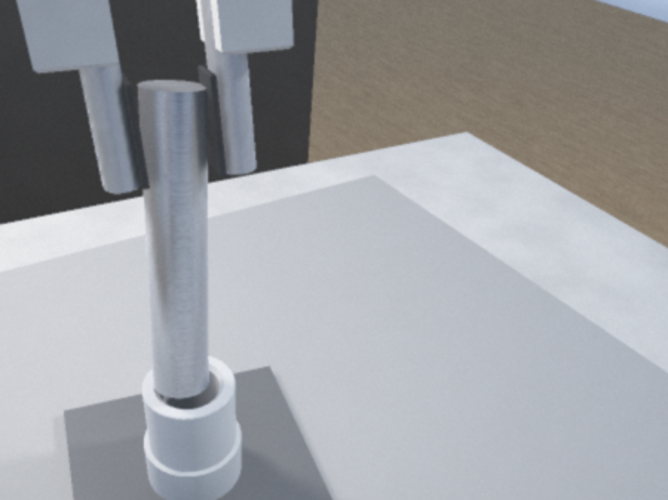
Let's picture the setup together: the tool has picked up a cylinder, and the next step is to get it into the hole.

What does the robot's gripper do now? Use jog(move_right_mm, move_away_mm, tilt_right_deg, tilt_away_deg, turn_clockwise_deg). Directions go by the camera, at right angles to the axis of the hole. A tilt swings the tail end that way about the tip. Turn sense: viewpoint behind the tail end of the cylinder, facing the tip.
jog(2.6, 0.5, -2, -10, 0)
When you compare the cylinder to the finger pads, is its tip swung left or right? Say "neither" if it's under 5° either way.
left
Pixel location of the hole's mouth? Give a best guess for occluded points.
[189, 384]
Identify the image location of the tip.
[181, 382]
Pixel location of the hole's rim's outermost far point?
[187, 363]
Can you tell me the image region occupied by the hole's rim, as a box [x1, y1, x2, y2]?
[158, 363, 219, 406]
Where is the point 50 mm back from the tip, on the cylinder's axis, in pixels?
[177, 253]
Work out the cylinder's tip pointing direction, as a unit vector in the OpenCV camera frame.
[-0.07, 0.89, 0.44]
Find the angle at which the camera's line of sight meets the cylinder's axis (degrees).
56°
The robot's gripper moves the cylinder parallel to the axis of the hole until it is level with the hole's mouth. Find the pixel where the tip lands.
[181, 385]
